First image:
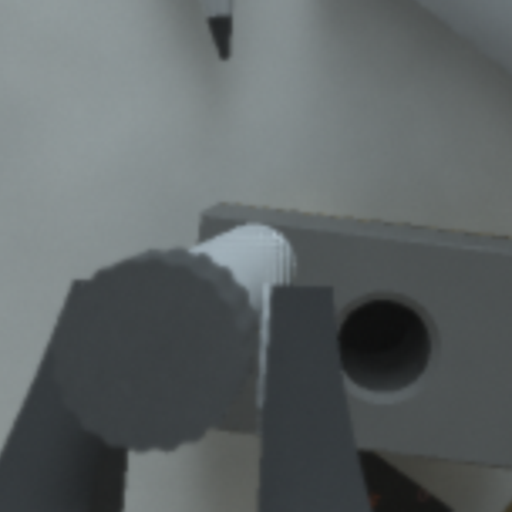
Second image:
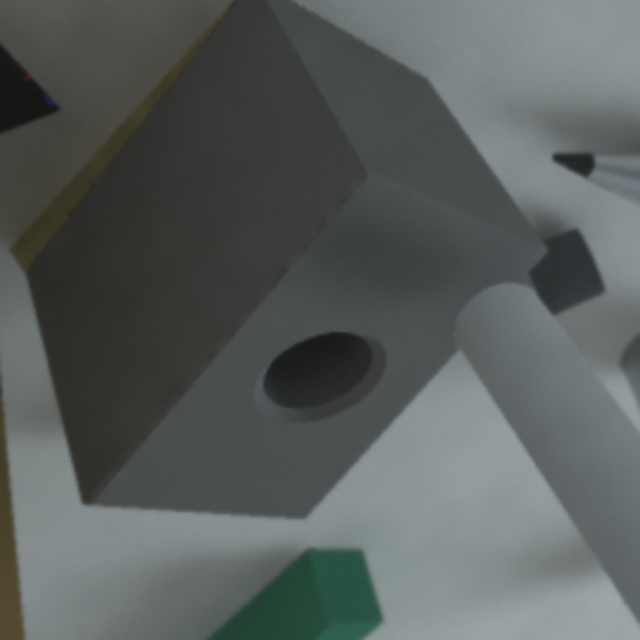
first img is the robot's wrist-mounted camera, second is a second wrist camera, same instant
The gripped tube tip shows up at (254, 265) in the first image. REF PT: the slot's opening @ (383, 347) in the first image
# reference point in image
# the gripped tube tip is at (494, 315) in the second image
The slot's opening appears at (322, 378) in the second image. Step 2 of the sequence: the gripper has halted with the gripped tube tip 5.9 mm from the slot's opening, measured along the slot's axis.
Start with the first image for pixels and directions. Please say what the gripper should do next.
Swing the gripped tube's tail end 3° right, pivoting on its tip. Move the gripped tube 20 mm right and 13 mm down in the image. Then push it straight in.
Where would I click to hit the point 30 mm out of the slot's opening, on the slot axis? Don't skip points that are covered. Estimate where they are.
(396, 378)
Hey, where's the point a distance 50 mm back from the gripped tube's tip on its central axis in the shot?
(217, 296)
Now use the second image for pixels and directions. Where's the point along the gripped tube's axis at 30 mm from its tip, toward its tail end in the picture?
(605, 475)
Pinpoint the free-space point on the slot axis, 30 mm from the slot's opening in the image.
(405, 557)
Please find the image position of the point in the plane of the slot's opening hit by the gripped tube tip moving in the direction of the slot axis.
(476, 287)
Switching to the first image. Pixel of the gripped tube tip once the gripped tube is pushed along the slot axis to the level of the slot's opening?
(255, 262)
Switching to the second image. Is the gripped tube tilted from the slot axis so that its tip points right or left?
left
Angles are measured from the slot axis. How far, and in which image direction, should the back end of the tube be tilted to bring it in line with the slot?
2° to the left
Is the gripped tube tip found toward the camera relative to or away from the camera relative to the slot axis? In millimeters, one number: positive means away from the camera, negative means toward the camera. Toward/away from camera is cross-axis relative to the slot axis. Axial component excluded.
-3
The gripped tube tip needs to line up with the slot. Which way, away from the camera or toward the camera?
away
